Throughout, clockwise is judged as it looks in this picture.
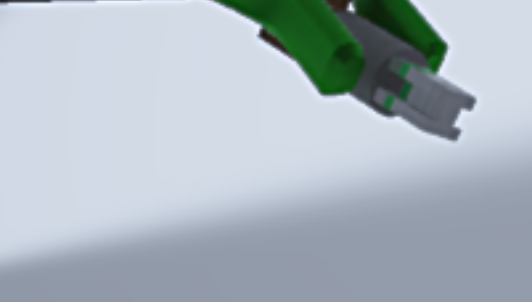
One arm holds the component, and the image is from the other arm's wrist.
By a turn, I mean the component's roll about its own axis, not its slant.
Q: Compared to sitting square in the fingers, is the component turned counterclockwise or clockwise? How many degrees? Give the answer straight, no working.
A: Clockwise, 17.4°
